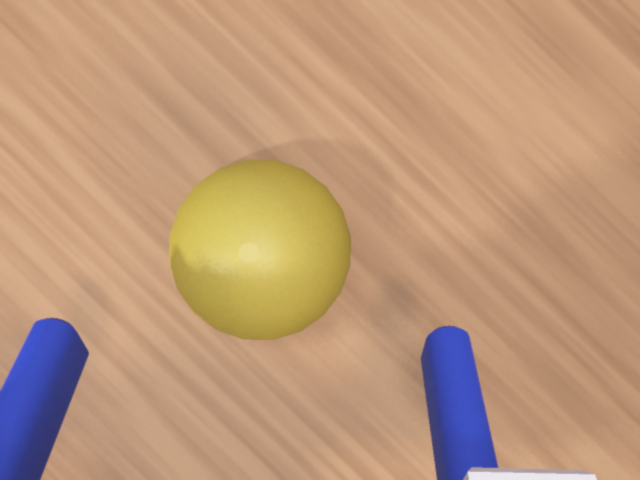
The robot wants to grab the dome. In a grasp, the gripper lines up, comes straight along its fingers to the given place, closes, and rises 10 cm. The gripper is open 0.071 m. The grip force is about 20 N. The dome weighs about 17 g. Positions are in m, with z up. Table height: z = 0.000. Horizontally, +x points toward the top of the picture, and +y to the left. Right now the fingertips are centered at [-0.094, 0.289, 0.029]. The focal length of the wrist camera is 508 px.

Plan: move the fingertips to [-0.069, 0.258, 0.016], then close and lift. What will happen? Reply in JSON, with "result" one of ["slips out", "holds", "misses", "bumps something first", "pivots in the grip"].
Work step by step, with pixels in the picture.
Open fingertips: [243, 219] and [545, 224]
Their height above the table: 0.016 m
Way in: a finger hits the dome at [226, 284].
Answer: {"result": "bumps something first"}

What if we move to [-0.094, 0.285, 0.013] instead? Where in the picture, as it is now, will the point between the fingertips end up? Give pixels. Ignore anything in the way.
[278, 326]

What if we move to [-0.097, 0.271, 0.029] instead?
[339, 355]

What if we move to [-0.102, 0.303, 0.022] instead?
[198, 371]

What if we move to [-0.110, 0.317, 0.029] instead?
[123, 414]

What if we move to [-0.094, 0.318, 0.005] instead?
[153, 322]

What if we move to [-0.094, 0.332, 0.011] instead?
[90, 324]
